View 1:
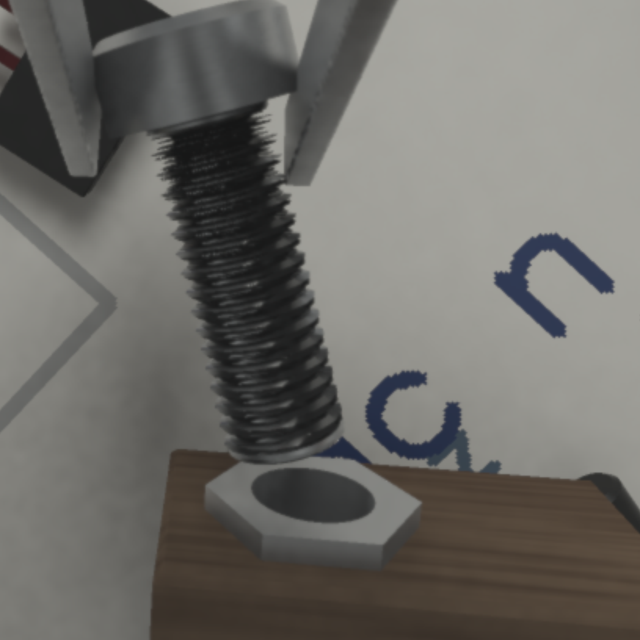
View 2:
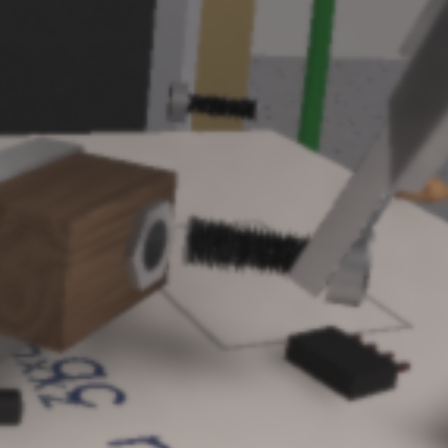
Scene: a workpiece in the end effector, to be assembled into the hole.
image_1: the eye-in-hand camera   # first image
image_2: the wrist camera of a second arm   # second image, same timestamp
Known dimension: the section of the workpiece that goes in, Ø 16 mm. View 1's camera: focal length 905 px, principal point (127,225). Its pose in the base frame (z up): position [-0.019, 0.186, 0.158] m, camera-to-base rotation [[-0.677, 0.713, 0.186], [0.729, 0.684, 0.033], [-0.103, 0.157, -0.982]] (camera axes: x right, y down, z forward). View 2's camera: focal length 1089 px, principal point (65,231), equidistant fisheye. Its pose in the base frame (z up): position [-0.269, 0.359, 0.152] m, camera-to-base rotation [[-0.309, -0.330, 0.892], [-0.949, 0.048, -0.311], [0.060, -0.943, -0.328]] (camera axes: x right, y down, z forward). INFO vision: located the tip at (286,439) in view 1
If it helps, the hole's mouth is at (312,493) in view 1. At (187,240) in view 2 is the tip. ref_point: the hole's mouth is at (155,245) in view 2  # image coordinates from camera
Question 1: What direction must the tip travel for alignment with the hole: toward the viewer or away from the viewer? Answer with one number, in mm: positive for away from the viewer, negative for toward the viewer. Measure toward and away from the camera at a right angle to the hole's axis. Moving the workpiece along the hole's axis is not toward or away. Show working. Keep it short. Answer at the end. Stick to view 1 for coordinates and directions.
View 1: tip at (286,439), hole at (312,493)
View 2: tip at (187,240), hole at (155,245)
Let g be the gap along the axis, d the offset away from view 1's camera, and s the offset to the right in view 1
s ≈ -3.8 mm
In view 1 it looks 6.3 mm out along the axis: 0.91 g + 0.42 d + 0.01 s = 6.3
In view 2 it looks -4.0 mm across the axis (down is positive): 0.97 d + 0.26 s = -4.0
Solving: g = 8.4 mm, d = -3.1 mm
So: 3.1
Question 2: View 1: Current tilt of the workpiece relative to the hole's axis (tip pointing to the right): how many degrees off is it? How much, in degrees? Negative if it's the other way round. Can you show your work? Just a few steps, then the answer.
Tip at (286,439)
50 mm back along its center line: (192,59)
If it were straight, that would be at (314,45)
The difference has a component of 119.5 px to the left
At about 8.29 px/mm, that's 119.5 / 8.29 = 14.4 mm
Its tail end leans asin(14.4 / 50) = 17° that way, so its tip points to the right
So: 17
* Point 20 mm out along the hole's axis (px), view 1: (323,349)
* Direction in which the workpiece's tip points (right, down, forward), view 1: [0.25, 0.96, 0.12]
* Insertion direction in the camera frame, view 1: [-0.04, 0.99, 0.16]
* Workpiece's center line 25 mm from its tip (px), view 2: (269,251)
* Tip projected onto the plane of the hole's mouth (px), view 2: (162,233)
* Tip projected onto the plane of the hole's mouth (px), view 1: (282,500)
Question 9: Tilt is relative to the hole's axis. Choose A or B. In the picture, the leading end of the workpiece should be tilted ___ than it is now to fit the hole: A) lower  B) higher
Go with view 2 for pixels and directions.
B
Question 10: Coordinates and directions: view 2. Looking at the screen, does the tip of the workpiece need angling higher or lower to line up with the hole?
Higher
